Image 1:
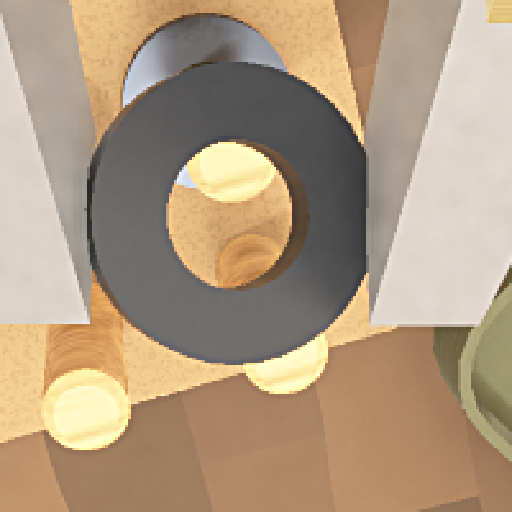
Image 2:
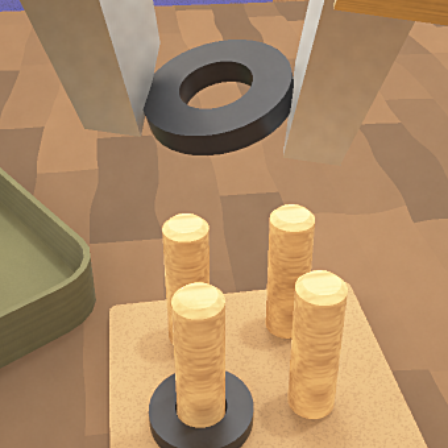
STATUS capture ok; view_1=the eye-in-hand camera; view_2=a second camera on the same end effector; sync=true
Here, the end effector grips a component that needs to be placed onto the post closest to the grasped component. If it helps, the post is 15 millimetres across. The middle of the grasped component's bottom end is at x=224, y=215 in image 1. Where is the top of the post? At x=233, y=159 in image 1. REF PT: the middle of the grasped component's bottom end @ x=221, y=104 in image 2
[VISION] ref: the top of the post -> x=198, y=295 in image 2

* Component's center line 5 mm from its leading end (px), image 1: x=237, y=215
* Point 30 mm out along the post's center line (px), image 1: x=257, y=210
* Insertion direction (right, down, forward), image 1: [-0.13, -0.38, 0.91]
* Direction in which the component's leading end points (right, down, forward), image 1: [-0.31, -0.13, 0.94]
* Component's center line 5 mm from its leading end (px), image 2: x=216, y=86
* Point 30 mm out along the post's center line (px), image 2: x=195, y=204
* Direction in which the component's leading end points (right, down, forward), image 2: [0.20, 0.70, 0.69]
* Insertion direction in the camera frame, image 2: [-0.01, 0.86, 0.51]
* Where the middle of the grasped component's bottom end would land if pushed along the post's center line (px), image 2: x=222, y=318
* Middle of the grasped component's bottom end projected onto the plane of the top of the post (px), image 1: x=184, y=107
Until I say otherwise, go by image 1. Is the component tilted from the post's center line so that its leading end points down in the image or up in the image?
Down
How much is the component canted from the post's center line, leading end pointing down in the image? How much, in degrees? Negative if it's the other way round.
14
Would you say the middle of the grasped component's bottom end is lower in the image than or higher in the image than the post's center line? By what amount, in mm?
Higher, 8 mm
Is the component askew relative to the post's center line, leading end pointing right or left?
Left
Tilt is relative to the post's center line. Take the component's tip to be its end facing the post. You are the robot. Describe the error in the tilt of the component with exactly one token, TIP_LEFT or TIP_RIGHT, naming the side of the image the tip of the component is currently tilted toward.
TIP_LEFT
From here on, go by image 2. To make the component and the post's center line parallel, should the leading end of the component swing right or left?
Left
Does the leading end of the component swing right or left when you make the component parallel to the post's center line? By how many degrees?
Left, 13 degrees
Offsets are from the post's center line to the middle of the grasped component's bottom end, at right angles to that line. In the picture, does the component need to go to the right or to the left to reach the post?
It needs to go to the left.
